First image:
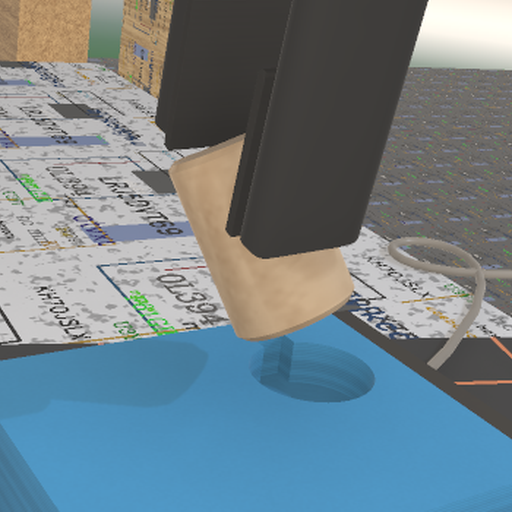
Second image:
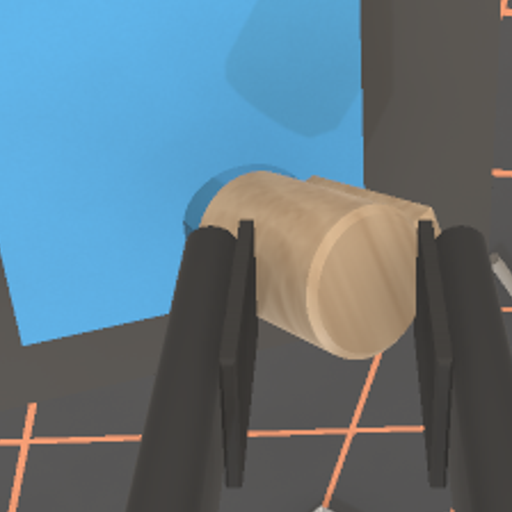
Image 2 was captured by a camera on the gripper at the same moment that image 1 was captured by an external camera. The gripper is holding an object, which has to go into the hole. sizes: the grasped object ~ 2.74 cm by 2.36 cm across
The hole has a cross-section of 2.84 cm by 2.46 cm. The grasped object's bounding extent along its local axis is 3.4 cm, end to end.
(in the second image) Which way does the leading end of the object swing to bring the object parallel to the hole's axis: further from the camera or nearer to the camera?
Nearer

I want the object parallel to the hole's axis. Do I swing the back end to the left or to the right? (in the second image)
Left

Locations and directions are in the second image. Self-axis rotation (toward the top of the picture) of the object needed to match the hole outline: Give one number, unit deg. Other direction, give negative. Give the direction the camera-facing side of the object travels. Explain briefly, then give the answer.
Across its leading end, its midline runs from (196, 277) to (303, 197)
Matched to the hole, that would run from (191, 263) to (307, 210)
So it's rolled about 13° toward the bottom of the picture
=> 13

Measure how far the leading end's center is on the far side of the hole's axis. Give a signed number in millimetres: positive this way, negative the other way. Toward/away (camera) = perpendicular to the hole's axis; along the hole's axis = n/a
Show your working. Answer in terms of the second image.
The second image: leading end at (251, 236), hole at (247, 217)
The first image: leading end at (297, 315), hole at (311, 370)
Let g be the gap along the axis, d the offset away from the second image's camera, and s the offset to the right in the second image
s ≈ -0.4 mm
In the second image it looks 3.3 mm out along the axis: 0.63 g + 0.77 d = 3.3
In the first image it looks 9.5 mm out along the axis: 0.9 g + 0.33 d + 0.3 s = 9.5
Solving: g = 13.0 mm, d = -6.4 mm
=> -6.4
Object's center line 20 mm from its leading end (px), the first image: (256, 215)
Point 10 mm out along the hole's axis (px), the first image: (318, 323)
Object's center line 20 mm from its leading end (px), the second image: (318, 261)
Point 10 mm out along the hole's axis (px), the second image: (258, 250)
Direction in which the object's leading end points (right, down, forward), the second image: [-0.61, -0.04, 0.80]
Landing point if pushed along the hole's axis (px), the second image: (237, 192)
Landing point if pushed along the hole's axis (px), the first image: (288, 379)

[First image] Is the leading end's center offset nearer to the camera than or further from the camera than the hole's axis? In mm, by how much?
5.1 mm nearer
